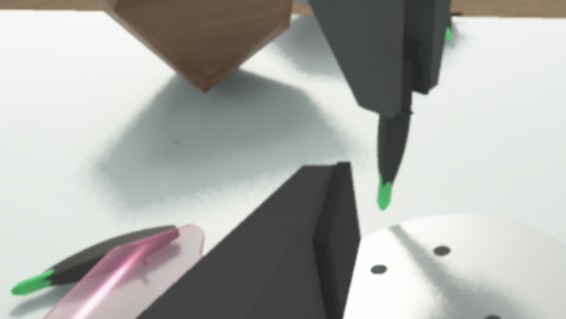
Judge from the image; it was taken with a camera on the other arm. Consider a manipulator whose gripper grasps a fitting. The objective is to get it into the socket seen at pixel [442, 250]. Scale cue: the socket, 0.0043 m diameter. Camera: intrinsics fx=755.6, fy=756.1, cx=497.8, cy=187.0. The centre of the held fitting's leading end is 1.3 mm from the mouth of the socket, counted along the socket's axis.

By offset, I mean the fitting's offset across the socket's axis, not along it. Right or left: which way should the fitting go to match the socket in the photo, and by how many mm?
Right, 14.1 mm

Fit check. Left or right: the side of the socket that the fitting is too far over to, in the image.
Left

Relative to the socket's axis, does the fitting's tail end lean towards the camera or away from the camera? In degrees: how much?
away, 9°

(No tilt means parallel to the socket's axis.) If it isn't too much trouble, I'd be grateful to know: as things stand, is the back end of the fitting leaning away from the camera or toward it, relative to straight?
Away

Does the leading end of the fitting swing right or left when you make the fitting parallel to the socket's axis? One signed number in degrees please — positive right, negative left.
+12

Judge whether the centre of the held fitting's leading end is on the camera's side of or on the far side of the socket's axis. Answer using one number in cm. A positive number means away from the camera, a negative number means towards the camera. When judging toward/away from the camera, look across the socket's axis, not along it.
+1.78

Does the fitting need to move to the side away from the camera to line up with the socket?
No
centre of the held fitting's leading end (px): [382, 209]
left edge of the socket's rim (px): [433, 251]
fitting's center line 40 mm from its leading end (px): [402, 59]
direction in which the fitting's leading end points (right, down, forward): [-0.18, 0.91, 0.37]
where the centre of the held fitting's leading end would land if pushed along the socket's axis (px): [382, 213]
